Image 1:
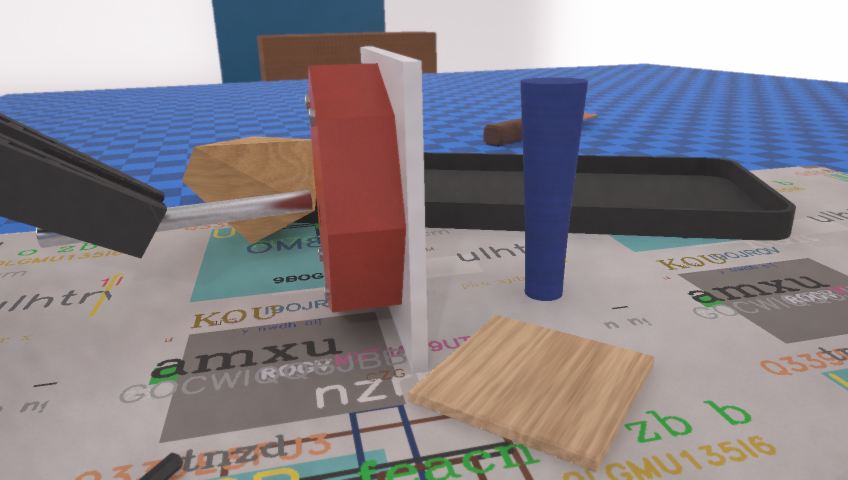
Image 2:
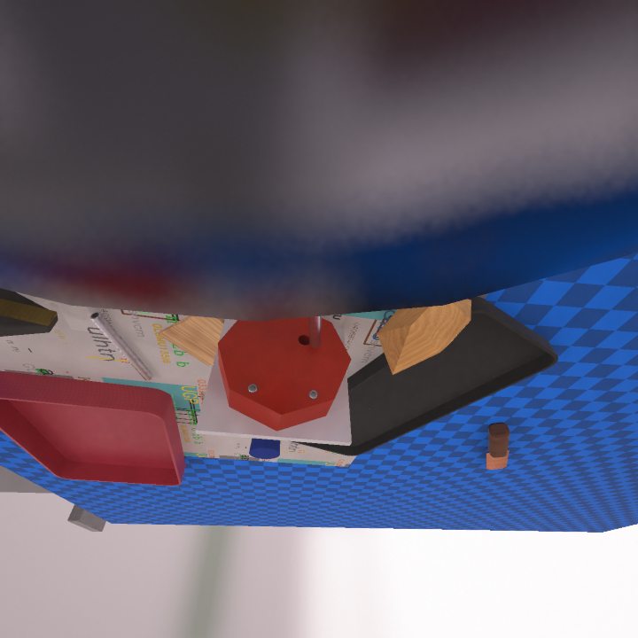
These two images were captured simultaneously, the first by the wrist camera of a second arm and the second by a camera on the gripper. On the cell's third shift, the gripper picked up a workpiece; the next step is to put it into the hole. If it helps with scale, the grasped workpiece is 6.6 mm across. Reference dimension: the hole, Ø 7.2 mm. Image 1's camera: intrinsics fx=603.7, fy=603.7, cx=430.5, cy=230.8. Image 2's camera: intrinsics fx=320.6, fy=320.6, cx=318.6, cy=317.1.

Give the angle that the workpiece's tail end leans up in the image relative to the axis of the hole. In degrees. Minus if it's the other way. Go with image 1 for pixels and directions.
-3.1
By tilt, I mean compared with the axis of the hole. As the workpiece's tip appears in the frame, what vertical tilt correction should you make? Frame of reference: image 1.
Tip tilted down
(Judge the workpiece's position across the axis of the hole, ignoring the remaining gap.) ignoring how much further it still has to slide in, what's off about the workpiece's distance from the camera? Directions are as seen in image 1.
it's too far
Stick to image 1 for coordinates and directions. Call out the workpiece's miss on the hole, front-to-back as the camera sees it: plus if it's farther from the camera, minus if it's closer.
+4.4 mm
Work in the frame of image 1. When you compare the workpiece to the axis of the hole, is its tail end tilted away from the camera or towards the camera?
Towards
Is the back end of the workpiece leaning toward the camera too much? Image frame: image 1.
Yes
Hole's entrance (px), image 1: (319, 215)
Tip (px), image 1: (309, 200)
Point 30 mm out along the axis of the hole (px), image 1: (219, 224)
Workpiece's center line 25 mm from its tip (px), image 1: (227, 211)
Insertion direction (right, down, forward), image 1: [0.97, -0.09, 0.21]
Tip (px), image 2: (315, 343)
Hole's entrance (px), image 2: (304, 340)
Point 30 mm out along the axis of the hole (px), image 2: (314, 303)
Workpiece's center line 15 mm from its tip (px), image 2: (314, 325)
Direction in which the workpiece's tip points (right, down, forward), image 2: [0.00, 0.67, 0.74]
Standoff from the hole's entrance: 2.6 mm
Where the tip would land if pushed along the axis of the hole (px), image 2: (314, 346)
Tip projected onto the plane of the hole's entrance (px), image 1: (318, 199)
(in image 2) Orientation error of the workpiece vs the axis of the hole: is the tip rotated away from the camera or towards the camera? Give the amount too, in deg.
Away, 2.8 degrees
